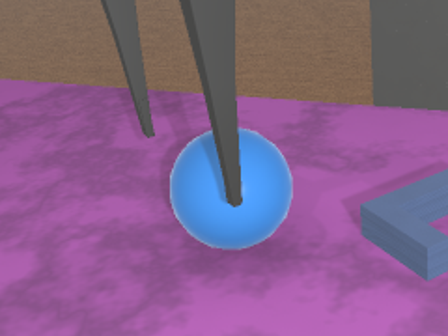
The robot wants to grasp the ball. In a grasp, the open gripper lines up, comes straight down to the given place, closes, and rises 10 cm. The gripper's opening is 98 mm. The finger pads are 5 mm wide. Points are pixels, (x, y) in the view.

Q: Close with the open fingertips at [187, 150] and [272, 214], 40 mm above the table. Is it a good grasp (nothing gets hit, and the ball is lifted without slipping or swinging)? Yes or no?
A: Yes
